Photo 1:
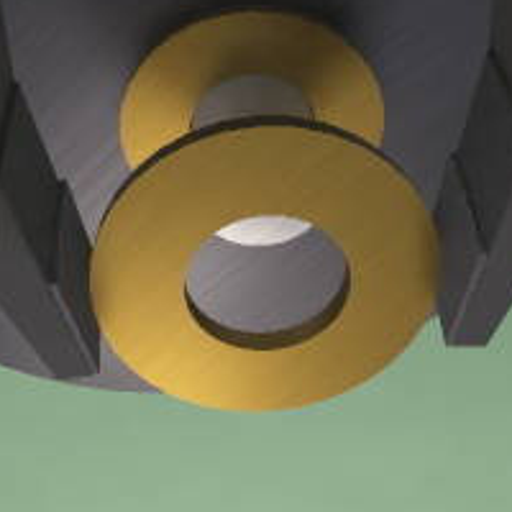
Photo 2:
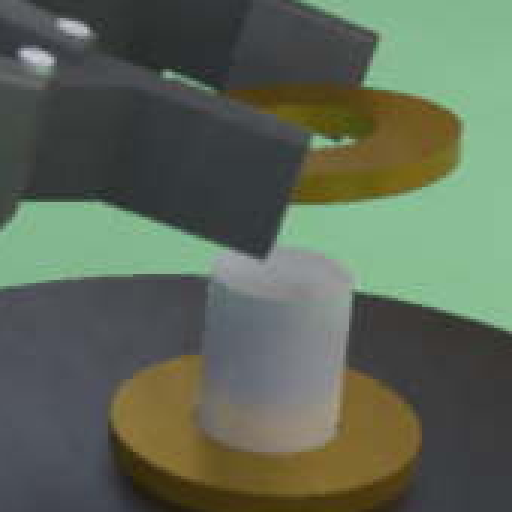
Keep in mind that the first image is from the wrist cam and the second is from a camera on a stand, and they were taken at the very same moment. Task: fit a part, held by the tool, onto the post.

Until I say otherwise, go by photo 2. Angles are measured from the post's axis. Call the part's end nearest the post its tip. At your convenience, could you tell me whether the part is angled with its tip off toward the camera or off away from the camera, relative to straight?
Toward
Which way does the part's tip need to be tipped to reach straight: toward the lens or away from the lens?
Away from the lens, by 2°.
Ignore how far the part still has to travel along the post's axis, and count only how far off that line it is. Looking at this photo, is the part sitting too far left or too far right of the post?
It's sitting too far right.
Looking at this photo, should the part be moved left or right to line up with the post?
It should be moved left.
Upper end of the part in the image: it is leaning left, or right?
left
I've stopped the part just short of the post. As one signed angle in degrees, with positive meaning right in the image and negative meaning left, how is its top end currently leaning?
-6°
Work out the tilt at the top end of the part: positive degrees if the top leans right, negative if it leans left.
-6°
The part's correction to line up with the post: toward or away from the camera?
Away
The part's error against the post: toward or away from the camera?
Toward
